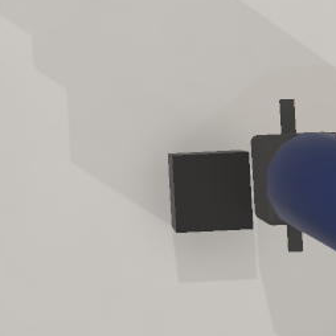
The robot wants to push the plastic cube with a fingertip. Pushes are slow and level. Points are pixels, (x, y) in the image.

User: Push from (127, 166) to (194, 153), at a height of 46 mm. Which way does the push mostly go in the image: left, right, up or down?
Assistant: right

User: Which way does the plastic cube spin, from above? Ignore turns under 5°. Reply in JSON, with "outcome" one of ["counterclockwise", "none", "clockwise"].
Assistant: {"outcome": "clockwise"}
